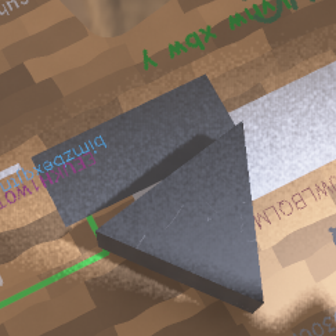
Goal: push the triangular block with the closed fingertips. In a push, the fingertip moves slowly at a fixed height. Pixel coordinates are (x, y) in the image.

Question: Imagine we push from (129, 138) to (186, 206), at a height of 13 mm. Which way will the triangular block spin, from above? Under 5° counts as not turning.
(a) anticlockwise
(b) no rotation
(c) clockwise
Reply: b
